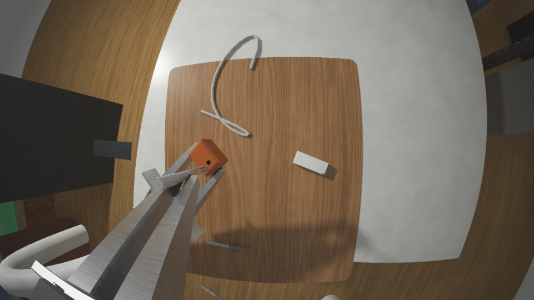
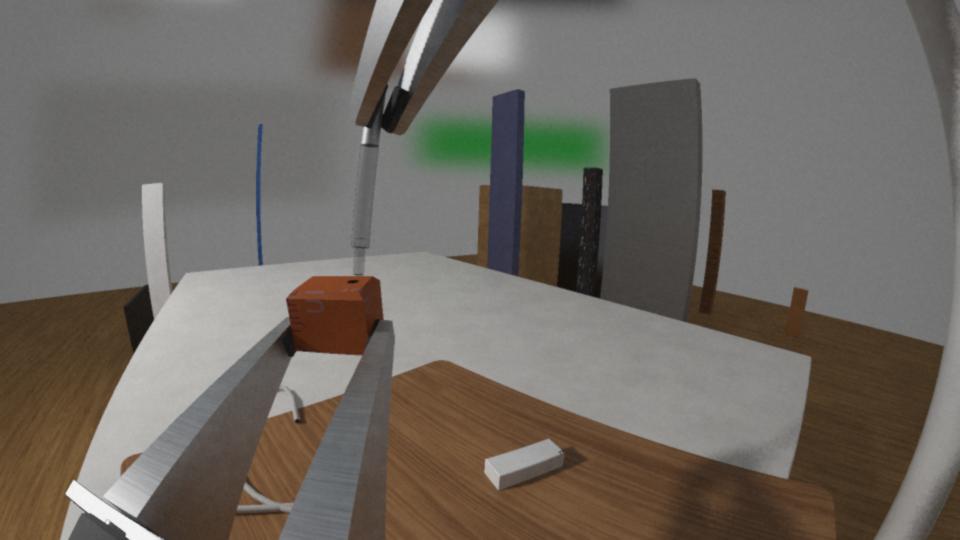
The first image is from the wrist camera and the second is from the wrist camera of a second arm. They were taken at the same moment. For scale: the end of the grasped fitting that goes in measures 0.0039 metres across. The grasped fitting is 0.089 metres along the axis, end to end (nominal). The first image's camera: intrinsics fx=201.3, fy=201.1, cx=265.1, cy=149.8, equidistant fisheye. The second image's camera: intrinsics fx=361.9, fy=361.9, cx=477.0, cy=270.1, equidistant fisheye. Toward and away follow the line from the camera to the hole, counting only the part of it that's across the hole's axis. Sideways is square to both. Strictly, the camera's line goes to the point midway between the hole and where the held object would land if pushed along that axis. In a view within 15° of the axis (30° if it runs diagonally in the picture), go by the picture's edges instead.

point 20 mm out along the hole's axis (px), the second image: (348, 225)
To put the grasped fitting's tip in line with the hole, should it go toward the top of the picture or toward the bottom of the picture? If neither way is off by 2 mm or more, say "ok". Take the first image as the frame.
up
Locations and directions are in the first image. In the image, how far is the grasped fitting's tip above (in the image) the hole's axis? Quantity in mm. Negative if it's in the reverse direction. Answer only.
-5
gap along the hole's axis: 4 mm
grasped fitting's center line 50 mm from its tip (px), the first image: (186, 175)
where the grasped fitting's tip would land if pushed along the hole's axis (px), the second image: (359, 284)
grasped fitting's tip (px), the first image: (206, 168)
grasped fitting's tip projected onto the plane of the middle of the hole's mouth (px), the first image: (208, 168)
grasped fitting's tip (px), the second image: (358, 274)
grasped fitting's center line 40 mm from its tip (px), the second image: (368, 156)
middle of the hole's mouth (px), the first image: (208, 162)
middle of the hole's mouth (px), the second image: (353, 281)
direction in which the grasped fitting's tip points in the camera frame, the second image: [-0.09, 0.99, 0.11]
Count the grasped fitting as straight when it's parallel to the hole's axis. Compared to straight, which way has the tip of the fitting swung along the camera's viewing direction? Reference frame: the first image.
Away from the camera
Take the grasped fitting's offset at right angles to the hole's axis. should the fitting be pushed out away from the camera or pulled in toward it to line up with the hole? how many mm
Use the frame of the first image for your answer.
pulled in toward the camera, 1 mm
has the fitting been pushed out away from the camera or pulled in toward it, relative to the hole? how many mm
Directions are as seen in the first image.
pushed out away from the camera, 1 mm
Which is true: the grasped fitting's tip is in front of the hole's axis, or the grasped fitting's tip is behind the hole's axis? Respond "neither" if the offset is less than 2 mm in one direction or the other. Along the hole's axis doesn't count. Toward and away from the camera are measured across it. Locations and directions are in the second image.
in front
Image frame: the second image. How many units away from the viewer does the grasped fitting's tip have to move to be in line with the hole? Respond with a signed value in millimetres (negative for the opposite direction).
+5
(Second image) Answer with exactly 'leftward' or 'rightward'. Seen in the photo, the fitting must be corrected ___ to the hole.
leftward
